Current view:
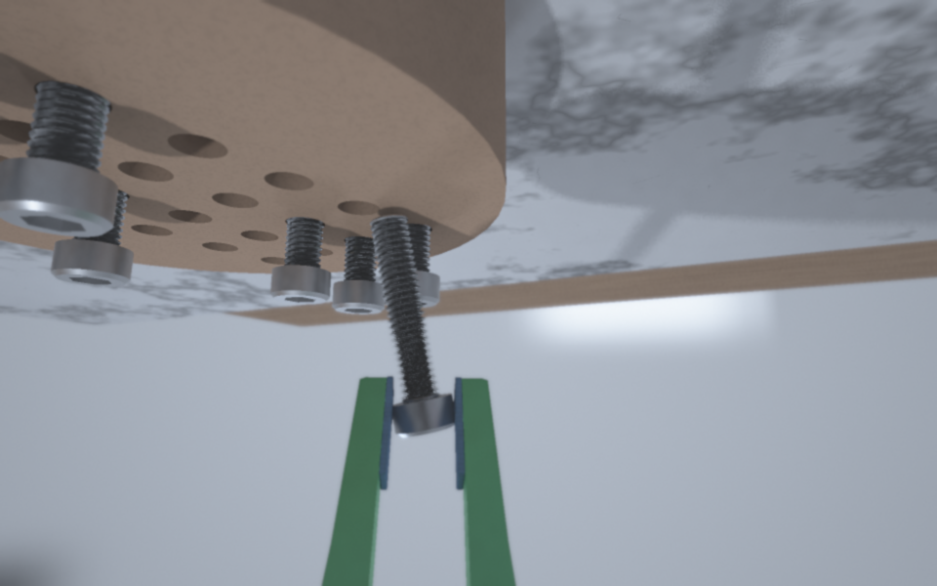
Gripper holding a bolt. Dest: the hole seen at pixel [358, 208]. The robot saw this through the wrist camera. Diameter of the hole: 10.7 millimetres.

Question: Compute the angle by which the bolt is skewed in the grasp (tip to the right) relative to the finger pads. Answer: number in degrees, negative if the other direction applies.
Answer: -12
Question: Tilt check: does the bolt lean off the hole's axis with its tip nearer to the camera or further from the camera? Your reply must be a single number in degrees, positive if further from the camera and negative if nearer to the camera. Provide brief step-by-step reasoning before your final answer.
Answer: If it were straight, the bolt would be seen about 71° from end-on
It's seen about 75° from end-on
Its rear end leans 75 - 71 = 4° further from the camera, so its tip points nearer to the camera
Final answer: -4
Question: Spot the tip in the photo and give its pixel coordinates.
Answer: [388, 219]
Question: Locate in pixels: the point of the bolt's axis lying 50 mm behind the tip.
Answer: [424, 415]
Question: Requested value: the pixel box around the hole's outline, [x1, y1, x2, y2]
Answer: [337, 200, 379, 215]
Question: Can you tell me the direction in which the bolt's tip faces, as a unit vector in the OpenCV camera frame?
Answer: [-0.19, -0.98, 0.11]
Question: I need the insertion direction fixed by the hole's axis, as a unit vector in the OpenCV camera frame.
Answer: [0.01, -0.98, 0.20]
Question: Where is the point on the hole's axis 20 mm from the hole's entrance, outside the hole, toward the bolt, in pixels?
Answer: [355, 285]
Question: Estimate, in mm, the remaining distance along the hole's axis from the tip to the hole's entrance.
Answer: 2.6 mm
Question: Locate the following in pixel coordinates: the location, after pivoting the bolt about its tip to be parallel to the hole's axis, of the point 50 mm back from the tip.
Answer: [380, 420]
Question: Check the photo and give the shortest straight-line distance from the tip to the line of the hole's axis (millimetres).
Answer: 7.6 mm
